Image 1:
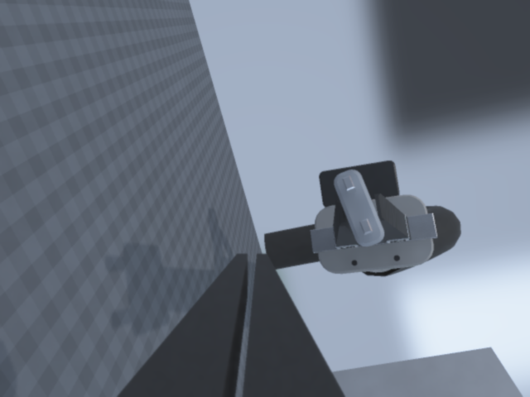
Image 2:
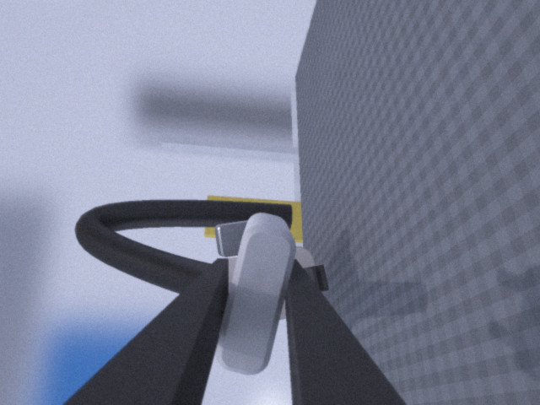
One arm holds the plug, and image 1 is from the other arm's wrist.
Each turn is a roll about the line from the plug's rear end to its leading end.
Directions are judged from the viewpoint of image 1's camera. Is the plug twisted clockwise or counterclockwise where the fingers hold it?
Counterclockwise
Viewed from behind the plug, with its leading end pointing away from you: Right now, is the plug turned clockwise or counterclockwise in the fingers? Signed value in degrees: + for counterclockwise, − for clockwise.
-12.7
